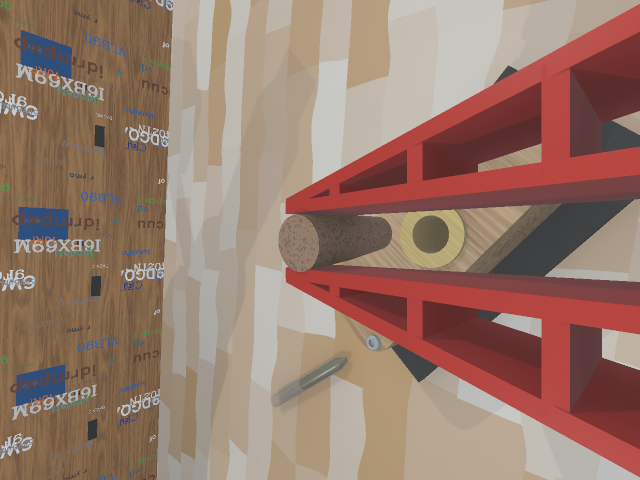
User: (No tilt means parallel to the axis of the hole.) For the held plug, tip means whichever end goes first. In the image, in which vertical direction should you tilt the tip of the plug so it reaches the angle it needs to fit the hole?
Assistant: Down
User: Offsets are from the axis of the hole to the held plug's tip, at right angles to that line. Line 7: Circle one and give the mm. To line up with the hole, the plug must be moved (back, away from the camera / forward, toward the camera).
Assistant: Forward, toward the camera, 5.8 mm
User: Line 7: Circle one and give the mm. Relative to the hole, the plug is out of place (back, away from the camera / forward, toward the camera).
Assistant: Back, away from the camera, 5.8 mm
